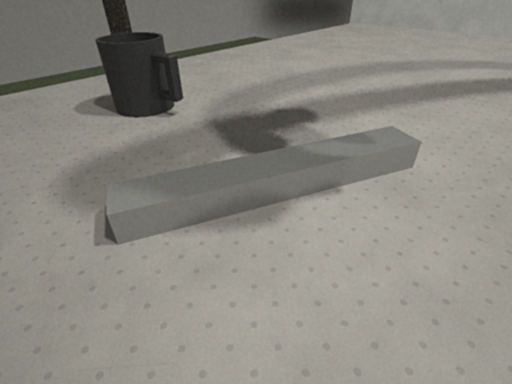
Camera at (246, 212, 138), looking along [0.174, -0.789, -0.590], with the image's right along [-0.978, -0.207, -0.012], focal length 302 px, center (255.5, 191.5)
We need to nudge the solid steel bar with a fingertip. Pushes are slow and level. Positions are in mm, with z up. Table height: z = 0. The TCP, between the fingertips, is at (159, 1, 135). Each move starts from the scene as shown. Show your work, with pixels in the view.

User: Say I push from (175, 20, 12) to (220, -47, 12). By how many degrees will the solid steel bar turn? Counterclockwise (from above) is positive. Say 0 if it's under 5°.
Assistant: Center of mass: (279, 174)
Path: (412, 190) to (344, 141)
Looking along the push, its line passes 78 mm right of the center of mass.
Pushing on the right turns it counterclockwise.
Answer: 22

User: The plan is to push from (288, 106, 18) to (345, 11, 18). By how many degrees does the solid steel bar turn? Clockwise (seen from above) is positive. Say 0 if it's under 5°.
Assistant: Center of mass: (279, 174)
Path: (221, 250) to (189, 154)
Looking along the push, its line passes 61 mm left of the center of mass.
Pushing on the left turns it clockwise.
Answer: 30

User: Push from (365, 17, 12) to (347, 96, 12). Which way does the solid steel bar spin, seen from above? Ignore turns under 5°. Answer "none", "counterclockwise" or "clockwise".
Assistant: Center of mass: (279, 174)
Path: (165, 162) to (135, 230)
Looking along the push, its line passes 92 mm right of the center of mass.
Pushing on the right turns it counterclockwise.
Answer: counterclockwise

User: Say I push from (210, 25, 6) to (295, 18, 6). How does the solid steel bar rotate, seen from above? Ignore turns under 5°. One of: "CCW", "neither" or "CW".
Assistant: Center of mass: (279, 174)
Path: (360, 194) to (247, 177)
Looking along the push, its line passes 1 mm left of the center of mass.
That leaves almost no lever to turn it.
Answer: neither
